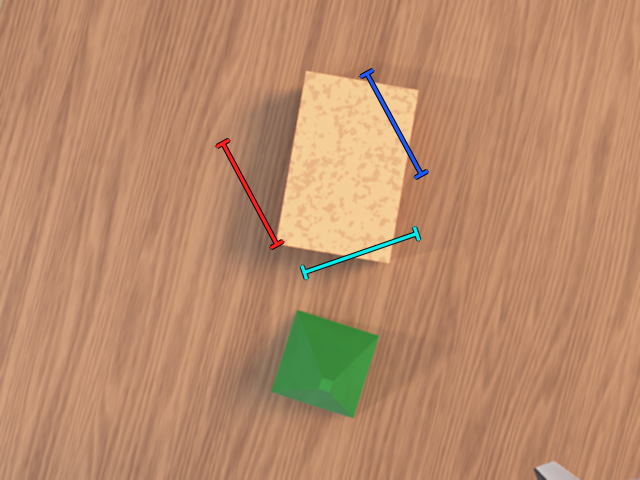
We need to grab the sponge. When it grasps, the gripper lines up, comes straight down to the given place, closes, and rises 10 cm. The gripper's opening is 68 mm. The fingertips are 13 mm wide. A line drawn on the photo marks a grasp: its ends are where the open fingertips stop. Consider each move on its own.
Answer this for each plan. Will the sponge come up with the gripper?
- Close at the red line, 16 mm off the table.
No.
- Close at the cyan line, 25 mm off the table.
No.
